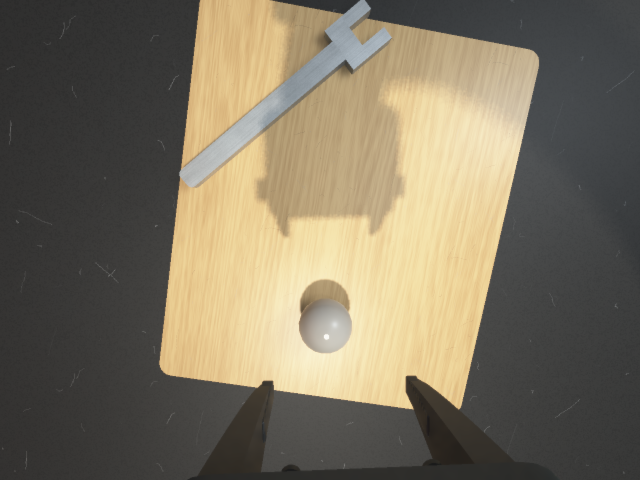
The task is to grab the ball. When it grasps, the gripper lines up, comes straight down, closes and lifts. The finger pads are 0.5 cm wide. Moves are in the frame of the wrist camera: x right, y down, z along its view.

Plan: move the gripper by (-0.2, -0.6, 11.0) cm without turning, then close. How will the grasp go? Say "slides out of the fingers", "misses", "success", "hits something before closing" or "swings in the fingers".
success

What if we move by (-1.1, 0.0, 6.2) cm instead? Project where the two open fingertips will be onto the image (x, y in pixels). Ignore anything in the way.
(270, 343) and (362, 340)

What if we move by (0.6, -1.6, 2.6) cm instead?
(293, 335) and (404, 331)

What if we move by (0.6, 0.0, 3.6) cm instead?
(293, 358) and (397, 354)

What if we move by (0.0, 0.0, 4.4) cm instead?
(284, 353) and (385, 350)

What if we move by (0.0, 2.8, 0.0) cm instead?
(274, 449) and (405, 444)

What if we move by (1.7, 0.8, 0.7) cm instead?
(312, 399) and (436, 394)

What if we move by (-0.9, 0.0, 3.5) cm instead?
(267, 359) and (373, 356)

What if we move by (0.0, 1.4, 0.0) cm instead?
(274, 420) and (405, 415)
